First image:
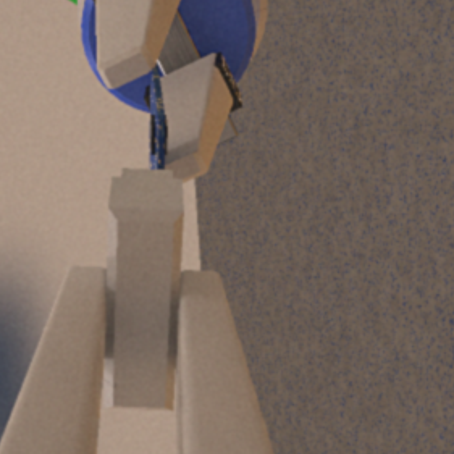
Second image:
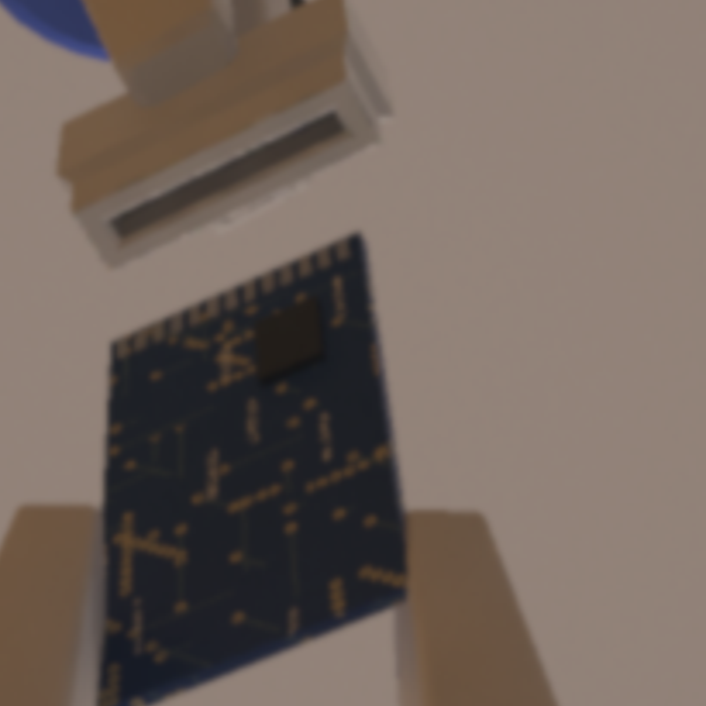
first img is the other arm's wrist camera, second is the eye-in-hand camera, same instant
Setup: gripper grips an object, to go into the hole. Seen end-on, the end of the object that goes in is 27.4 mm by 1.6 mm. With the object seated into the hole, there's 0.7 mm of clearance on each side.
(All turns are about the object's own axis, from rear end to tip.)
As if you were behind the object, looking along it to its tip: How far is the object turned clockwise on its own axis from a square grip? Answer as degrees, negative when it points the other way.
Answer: -28
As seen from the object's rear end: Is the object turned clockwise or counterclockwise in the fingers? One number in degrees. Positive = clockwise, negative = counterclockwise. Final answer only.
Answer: -28
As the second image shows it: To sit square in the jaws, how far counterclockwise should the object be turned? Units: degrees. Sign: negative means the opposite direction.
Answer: -28
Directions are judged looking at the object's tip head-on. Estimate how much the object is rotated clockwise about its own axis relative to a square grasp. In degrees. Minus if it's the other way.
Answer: 28
